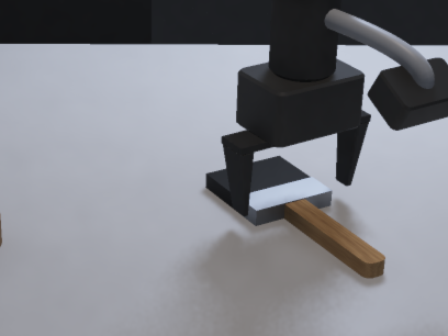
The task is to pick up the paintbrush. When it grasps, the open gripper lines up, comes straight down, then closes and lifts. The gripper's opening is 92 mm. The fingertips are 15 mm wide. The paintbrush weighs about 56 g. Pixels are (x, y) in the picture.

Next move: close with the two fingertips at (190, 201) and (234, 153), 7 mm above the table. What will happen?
It slips out as the fingers close.
